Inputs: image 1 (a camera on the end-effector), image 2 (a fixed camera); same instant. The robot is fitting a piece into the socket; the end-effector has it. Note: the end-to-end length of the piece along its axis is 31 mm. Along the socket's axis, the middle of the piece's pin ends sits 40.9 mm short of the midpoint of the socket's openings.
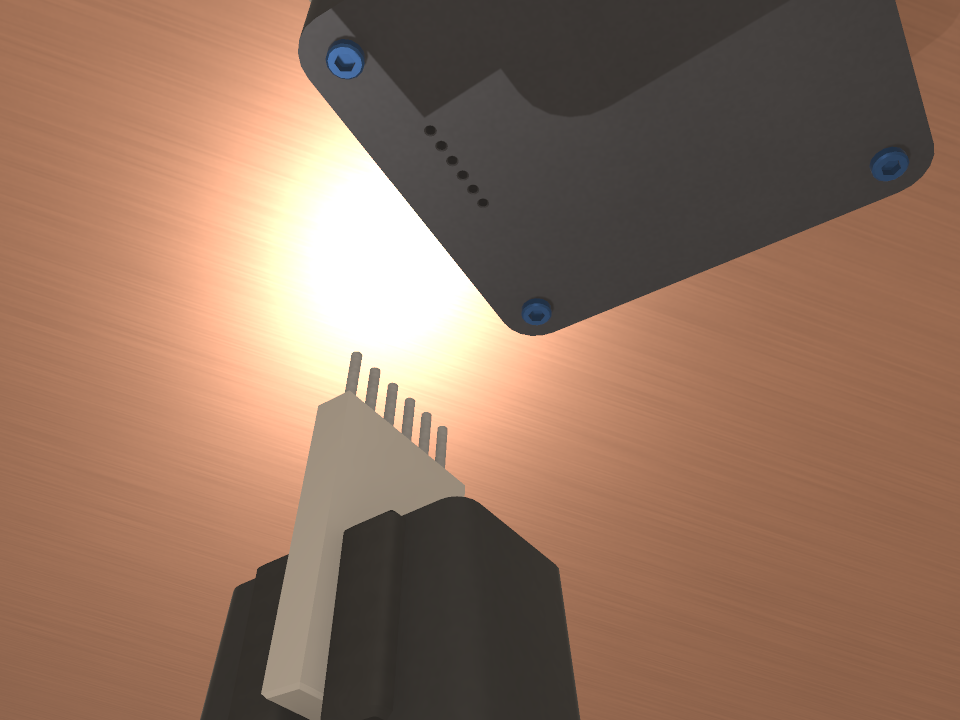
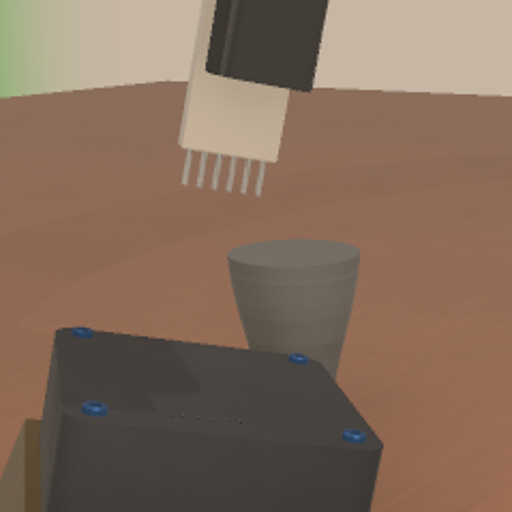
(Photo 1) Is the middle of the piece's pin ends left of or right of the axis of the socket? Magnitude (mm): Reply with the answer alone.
left, 4.3 mm

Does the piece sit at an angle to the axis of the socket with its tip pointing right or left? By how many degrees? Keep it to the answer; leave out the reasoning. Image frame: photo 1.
right, 1°

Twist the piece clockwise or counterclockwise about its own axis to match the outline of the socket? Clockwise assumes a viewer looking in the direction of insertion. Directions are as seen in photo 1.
clockwise

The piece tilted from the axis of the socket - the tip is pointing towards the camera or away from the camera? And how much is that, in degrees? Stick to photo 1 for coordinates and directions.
towards, 1°

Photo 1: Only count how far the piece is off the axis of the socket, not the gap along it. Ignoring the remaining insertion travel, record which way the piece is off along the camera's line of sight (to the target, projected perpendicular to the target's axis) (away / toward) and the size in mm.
Toward, 2.3 mm
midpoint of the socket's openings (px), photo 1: (457, 168)
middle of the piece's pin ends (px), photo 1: (401, 393)
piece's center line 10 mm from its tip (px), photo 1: (391, 481)
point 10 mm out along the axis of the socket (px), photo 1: (455, 216)
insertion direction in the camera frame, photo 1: [0.01, -0.72, 0.69]
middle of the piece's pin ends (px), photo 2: (221, 189)
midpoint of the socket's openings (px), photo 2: (204, 418)
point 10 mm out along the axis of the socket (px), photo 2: (214, 364)
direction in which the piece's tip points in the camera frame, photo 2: [-0.19, 0.96, 0.20]
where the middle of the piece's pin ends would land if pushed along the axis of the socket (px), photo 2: (181, 419)
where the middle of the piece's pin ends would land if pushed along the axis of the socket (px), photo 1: (424, 149)
